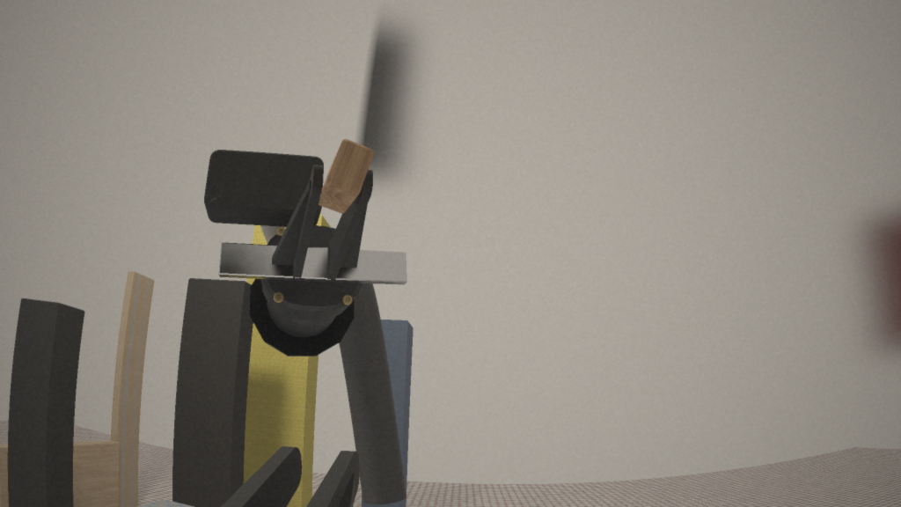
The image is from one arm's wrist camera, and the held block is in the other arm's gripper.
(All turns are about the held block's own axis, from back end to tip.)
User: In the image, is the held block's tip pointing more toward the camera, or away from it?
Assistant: Toward

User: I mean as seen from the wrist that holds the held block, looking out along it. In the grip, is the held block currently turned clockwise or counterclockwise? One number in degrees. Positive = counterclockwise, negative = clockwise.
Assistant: 16.6
